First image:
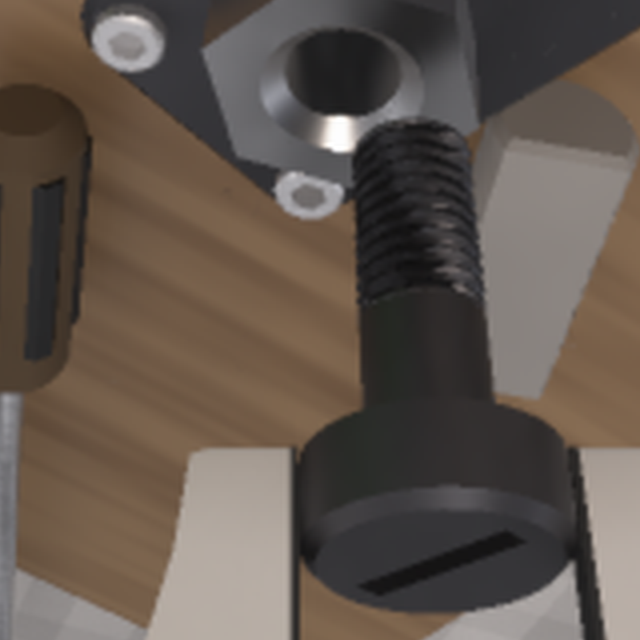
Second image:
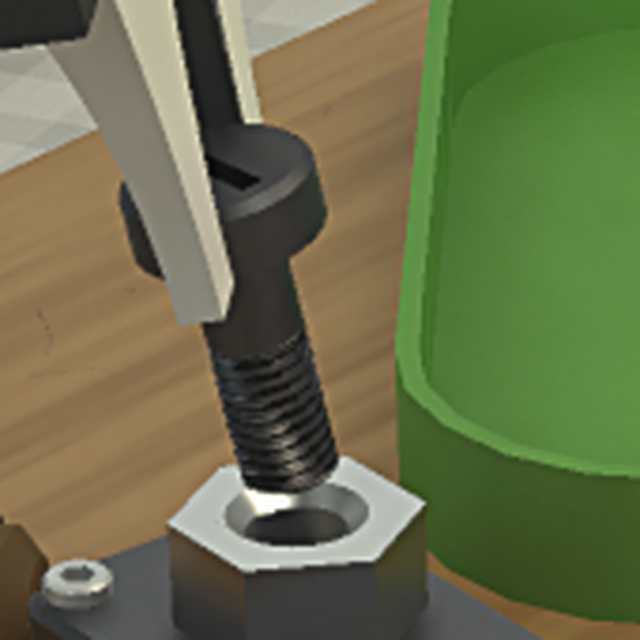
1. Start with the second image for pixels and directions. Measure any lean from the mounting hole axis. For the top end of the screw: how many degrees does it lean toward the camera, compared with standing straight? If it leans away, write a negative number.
+3°

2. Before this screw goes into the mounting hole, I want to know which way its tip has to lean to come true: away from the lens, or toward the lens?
Toward the lens

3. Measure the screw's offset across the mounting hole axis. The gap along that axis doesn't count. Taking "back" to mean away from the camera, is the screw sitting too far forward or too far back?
too far forward

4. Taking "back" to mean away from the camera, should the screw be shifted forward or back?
back

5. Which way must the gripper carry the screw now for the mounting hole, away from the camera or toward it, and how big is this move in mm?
Away from the camera, 6 mm.

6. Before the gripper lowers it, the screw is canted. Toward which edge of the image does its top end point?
Left

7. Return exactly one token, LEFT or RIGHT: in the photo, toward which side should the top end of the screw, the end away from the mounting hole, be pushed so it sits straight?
RIGHT

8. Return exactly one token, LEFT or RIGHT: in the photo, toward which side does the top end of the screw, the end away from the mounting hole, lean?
LEFT
